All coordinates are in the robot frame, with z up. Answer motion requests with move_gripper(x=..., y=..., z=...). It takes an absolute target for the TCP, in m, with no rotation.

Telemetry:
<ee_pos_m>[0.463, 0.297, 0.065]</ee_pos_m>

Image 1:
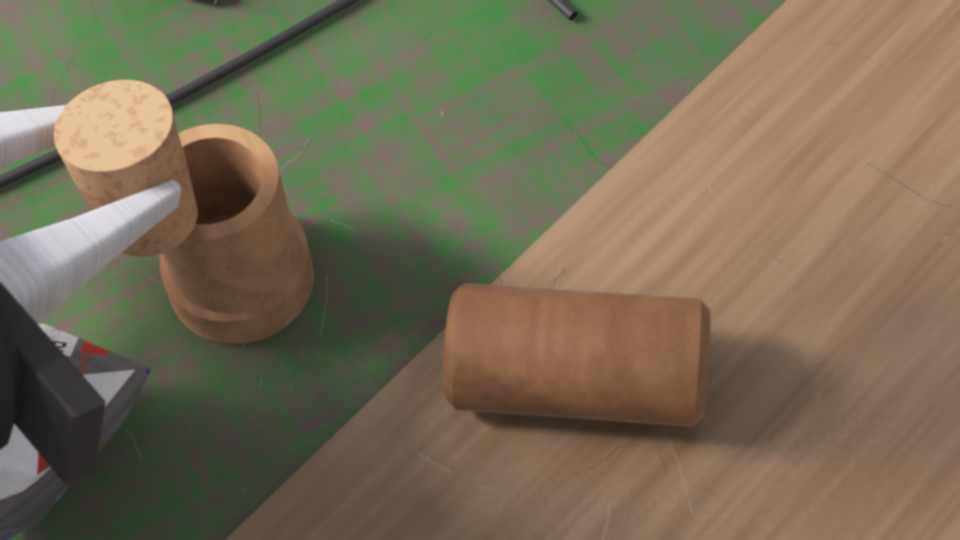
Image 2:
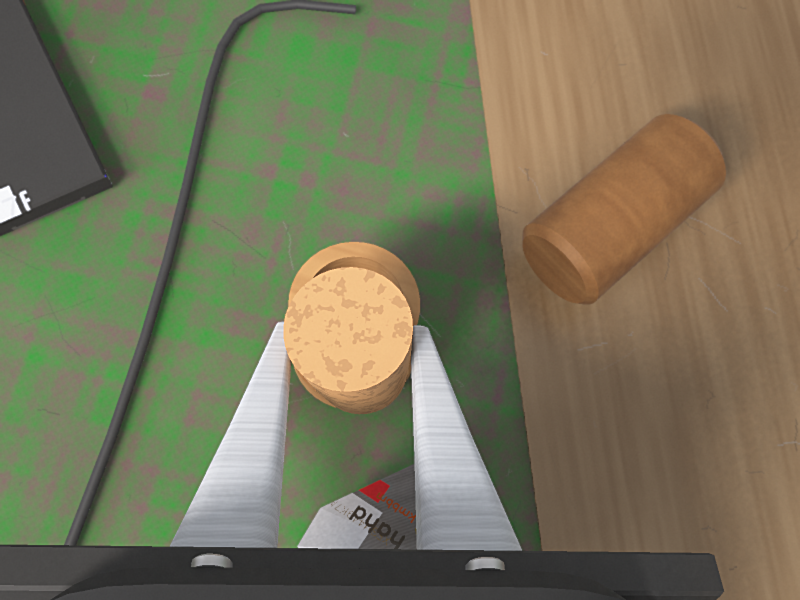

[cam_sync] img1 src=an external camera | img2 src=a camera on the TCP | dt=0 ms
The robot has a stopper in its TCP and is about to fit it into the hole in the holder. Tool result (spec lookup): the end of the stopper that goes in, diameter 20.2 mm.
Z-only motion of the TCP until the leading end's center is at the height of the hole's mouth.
move_gripper(x=0.463, y=0.297, z=0.061)
